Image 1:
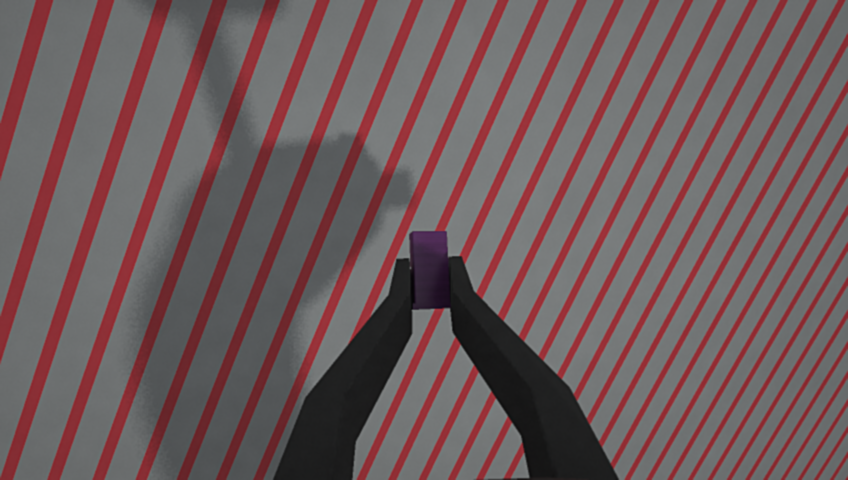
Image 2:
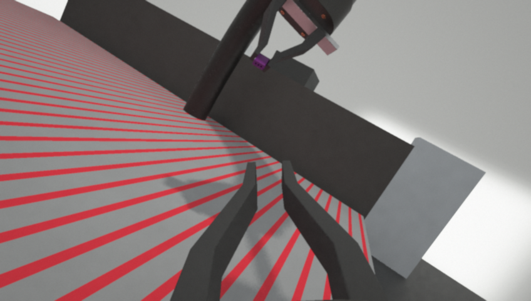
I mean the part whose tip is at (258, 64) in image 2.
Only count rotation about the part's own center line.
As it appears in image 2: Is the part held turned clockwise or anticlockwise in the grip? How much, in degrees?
14.8 deg anticlockwise

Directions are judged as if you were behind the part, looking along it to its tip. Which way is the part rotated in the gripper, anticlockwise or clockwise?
clockwise
